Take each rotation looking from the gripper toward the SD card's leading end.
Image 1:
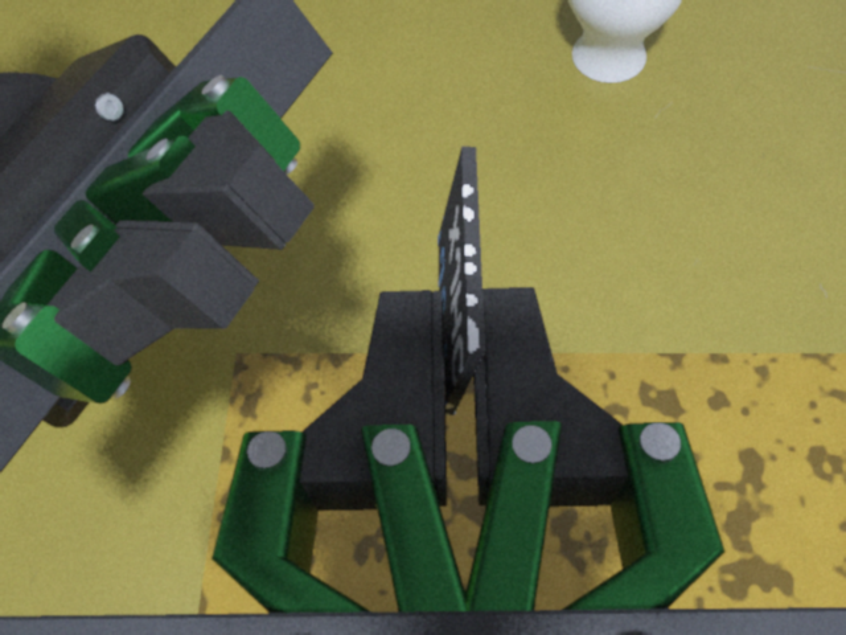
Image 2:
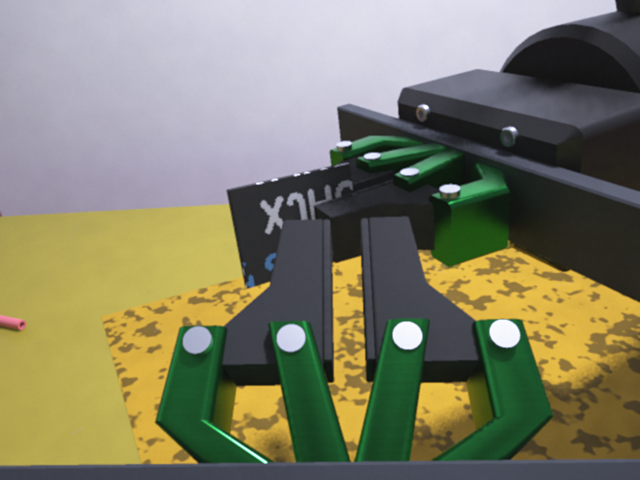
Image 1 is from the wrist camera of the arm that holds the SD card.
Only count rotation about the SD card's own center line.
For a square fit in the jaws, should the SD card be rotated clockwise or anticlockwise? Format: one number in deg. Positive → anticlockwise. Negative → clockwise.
+10
